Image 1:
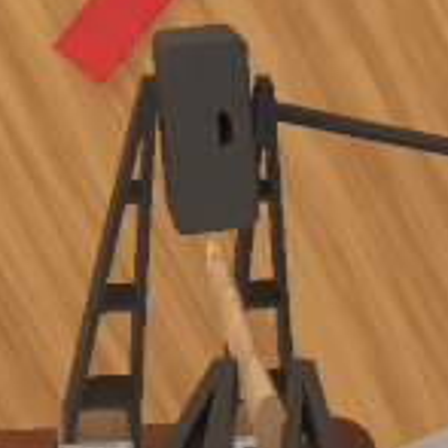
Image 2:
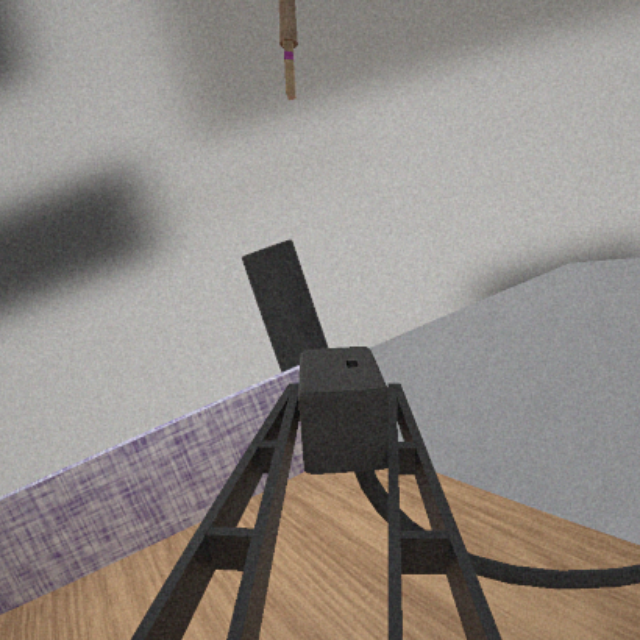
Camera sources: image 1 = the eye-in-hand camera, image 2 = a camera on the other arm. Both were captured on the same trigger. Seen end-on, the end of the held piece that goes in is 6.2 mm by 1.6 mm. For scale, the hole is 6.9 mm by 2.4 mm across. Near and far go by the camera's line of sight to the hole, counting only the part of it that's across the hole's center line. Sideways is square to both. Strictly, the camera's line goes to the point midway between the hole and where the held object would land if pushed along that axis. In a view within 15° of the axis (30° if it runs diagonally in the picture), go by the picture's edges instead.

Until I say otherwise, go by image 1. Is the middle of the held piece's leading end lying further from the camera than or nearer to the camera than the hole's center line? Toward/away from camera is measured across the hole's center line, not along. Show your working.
Image 1: tip at [212, 258], hole at [225, 128]
Image 2: tip at [291, 97], hole at [352, 363]
Let g be the gap along the axis, d the offset away from image 1's camera, and s the offset to the right in image 1
s ≈ -11.5 mm
In image 1 it looks 15.2 mm out along the axis: 0.27 g + 0.96 d + 0.09 s = 15.2
In image 2 it looks 52.3 mm out along the axis: 0.97 g - 0.22 d + 0.1 s = 52.3
Solving: g = 55.4 mm, d = 1.3 mm
Answer: Further

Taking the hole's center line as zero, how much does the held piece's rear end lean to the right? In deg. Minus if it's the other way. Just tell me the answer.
-1

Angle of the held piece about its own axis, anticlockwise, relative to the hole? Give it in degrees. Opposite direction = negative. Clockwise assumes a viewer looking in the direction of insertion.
-3

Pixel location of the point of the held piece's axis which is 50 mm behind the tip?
[262, 404]

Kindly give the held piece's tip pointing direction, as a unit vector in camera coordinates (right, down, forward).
[-0.20, -0.37, 0.91]

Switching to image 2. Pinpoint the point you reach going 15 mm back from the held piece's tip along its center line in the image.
[288, 25]

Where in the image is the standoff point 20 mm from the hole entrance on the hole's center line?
[348, 269]

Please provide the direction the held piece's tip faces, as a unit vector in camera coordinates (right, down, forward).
[0.06, 0.97, 0.24]

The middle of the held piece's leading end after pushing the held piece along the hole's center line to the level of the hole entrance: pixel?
[304, 373]

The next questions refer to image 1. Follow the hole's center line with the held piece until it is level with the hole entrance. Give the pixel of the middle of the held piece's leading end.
[173, 162]

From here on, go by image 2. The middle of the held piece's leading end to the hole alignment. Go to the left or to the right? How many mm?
Right, 10.1 mm

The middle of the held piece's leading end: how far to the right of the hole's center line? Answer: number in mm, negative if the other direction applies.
-10.1
